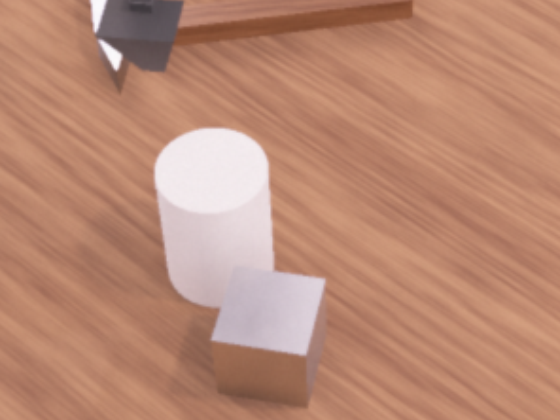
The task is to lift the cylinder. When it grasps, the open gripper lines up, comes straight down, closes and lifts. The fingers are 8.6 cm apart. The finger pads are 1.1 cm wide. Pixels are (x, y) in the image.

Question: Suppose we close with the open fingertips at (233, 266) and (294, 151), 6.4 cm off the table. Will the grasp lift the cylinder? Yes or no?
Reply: No
